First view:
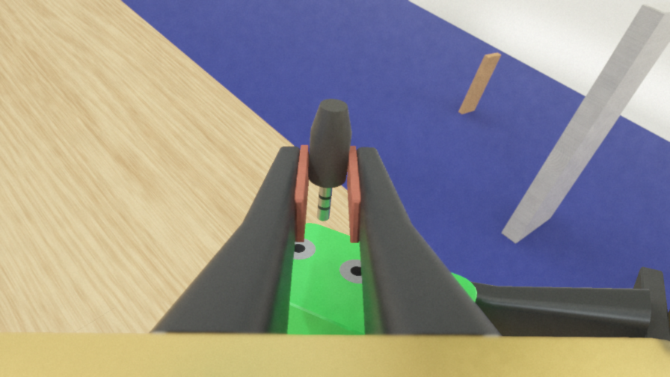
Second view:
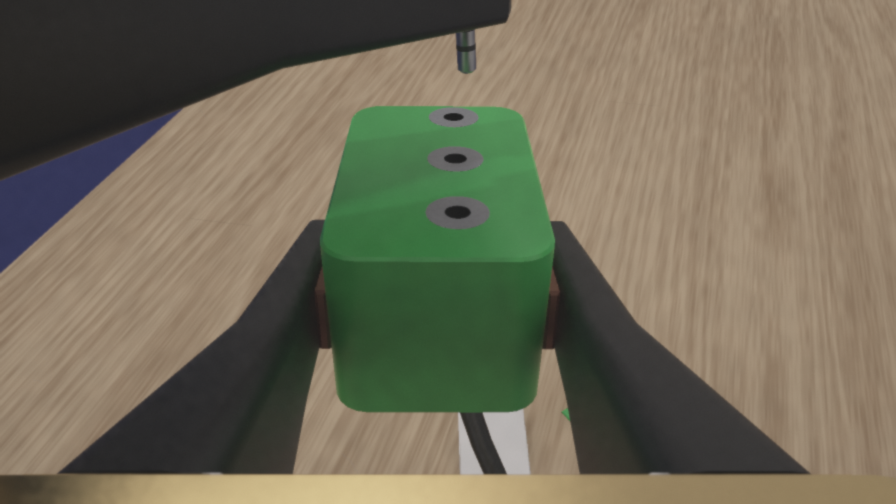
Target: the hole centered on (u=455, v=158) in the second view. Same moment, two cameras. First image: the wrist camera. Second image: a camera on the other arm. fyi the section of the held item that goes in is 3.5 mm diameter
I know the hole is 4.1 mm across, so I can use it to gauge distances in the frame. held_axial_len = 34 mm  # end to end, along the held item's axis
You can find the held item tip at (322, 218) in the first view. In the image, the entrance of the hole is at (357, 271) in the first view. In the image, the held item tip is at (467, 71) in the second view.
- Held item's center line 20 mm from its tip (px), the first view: (328, 157)
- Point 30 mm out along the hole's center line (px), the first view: (372, 176)
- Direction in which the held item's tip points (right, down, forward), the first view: [-0.09, 0.80, 0.59]
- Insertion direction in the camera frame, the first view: [-0.09, 0.85, 0.52]
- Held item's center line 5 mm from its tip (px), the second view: (465, 44)
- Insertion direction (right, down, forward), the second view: [-0.01, 0.83, 0.56]
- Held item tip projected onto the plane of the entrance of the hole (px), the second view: (465, 129)
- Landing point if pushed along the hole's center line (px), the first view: (319, 251)

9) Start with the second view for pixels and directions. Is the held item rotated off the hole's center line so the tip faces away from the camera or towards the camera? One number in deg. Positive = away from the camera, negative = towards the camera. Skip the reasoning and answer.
+2

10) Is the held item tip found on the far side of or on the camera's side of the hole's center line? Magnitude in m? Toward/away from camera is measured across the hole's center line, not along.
0.0129 m to the far side

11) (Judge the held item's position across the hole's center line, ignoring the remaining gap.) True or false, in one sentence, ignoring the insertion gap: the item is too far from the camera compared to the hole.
True, it is too far from the camera.

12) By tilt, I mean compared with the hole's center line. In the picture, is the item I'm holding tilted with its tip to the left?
No

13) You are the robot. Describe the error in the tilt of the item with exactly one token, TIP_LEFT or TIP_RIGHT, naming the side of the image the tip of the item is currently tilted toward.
TIP_RIGHT

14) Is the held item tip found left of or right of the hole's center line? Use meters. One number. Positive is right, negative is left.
+0.0017

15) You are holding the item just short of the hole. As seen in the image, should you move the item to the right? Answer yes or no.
No

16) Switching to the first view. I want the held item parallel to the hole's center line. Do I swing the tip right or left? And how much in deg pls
0°
